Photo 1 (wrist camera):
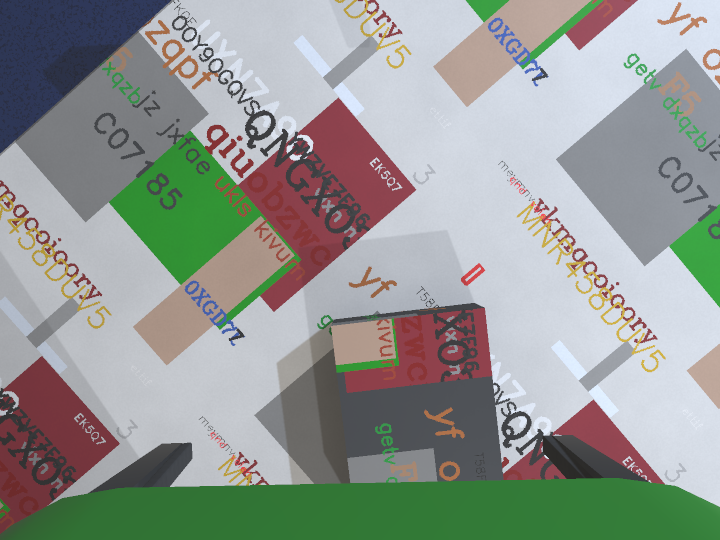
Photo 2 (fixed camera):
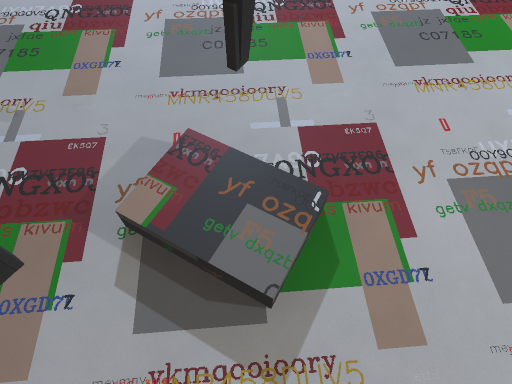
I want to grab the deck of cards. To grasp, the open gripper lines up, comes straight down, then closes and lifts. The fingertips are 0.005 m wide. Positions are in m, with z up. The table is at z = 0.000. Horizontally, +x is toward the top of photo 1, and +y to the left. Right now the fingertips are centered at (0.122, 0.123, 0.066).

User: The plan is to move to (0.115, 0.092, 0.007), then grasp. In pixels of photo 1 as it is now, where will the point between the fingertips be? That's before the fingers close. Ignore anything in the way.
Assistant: (442, 401)

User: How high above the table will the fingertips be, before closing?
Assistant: 0.007 m

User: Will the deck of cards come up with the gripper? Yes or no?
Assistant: Yes
